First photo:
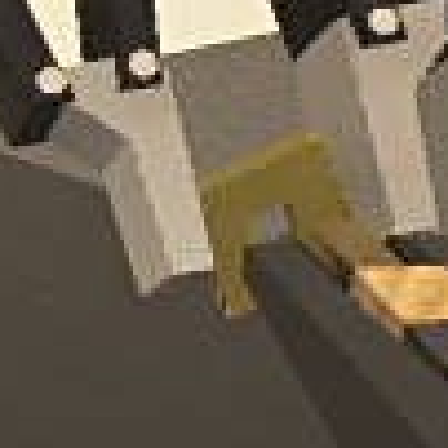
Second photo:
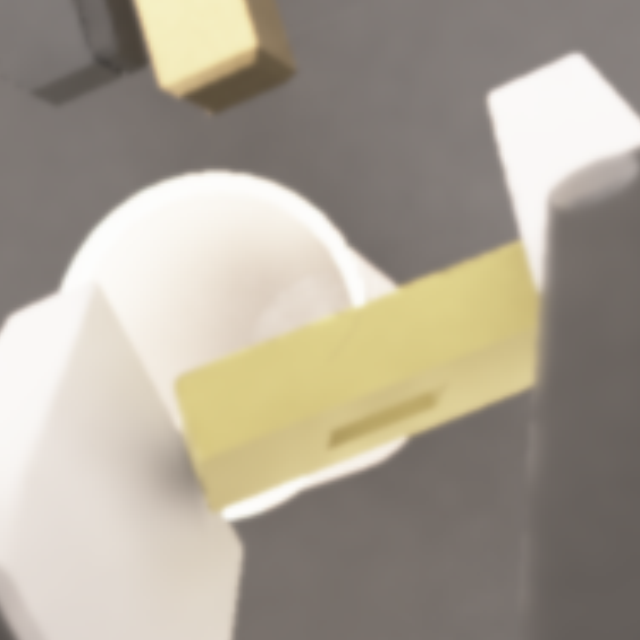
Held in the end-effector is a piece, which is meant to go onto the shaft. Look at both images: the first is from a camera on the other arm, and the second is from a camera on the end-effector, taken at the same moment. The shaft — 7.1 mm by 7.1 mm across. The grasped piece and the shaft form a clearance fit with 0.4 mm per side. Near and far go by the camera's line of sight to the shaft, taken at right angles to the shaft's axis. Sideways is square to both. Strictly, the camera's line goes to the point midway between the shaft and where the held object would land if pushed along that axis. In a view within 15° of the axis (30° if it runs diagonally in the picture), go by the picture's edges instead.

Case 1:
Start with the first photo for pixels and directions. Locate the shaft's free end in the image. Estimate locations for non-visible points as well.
(327, 239)
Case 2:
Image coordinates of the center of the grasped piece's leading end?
(275, 230)
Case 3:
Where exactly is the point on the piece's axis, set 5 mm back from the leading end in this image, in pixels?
(263, 221)
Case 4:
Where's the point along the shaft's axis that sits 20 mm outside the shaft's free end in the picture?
(280, 191)
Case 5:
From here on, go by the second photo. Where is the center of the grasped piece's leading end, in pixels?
(356, 344)
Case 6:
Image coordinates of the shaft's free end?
(234, 88)
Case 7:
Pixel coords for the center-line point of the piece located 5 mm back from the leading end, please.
(385, 416)
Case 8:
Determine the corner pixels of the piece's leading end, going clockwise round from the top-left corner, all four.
(169, 376), (552, 227), (506, 318), (185, 445)
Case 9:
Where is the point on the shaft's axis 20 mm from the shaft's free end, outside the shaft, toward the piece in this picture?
(319, 374)
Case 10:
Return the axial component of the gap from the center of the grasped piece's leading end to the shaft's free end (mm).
17.5
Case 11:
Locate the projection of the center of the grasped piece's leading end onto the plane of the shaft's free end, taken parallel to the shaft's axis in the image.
(282, 104)
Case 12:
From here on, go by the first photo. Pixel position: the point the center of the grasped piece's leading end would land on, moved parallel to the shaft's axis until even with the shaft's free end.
(315, 275)
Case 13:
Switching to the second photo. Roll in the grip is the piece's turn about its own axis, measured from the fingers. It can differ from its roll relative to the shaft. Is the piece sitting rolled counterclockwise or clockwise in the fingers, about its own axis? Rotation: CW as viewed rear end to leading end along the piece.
Clockwise
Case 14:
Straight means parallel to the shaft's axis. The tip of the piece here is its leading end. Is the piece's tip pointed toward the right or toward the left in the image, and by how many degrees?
Toward the left, 5°
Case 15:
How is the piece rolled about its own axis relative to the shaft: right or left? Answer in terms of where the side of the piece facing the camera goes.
Right
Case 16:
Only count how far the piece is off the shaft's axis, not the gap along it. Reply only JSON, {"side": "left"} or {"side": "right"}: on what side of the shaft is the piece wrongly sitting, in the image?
{"side": "right"}
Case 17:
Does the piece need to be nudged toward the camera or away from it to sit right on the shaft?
Toward it
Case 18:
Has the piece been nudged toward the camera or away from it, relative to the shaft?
Away from it
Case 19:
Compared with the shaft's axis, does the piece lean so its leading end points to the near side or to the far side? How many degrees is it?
4° to the near side
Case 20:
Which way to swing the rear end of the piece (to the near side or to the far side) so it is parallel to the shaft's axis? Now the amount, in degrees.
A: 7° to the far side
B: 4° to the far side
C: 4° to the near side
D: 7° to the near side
C
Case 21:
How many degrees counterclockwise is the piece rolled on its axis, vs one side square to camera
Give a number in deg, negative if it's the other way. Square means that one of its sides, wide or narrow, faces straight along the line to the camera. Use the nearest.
-7
